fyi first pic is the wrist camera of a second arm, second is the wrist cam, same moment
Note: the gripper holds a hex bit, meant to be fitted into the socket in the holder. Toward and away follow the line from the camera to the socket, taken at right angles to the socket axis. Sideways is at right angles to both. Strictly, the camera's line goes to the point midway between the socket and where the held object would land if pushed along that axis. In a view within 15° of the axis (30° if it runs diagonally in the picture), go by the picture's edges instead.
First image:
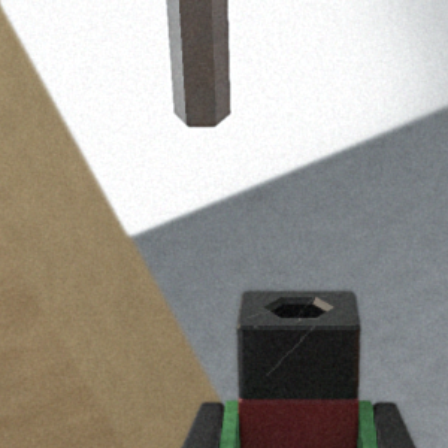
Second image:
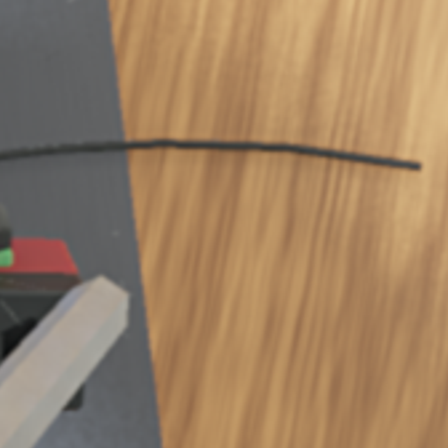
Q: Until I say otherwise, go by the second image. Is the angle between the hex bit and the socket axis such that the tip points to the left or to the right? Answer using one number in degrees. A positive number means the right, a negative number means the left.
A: 18
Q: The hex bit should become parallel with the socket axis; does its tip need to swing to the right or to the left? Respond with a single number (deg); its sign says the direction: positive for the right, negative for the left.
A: -18
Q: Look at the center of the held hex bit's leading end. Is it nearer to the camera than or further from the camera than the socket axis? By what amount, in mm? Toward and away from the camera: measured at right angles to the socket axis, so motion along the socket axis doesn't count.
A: Nearer, 8.2 mm
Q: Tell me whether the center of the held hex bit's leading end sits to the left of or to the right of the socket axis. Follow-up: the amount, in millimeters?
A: Right, 8.9 mm
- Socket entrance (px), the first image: [298, 307]
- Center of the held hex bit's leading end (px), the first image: [202, 117]
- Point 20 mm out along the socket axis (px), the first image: [298, 136]
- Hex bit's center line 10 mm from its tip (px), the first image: [198, 32]
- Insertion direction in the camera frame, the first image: [0.00, 0.89, 0.45]
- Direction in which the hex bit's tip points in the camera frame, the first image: [-0.02, 0.69, 0.73]
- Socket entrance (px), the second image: [29, 351]
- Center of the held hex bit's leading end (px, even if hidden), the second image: [100, 306]
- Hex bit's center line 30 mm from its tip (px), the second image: [26, 392]
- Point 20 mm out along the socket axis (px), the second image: [46, 403]
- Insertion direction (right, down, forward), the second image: [0.00, -0.37, 0.93]
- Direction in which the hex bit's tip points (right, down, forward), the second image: [0.33, -0.36, 0.87]
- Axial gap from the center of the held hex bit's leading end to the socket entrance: 21.3 mm
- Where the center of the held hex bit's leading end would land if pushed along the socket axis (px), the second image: [77, 258]
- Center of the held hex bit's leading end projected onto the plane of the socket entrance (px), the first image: [209, 293]
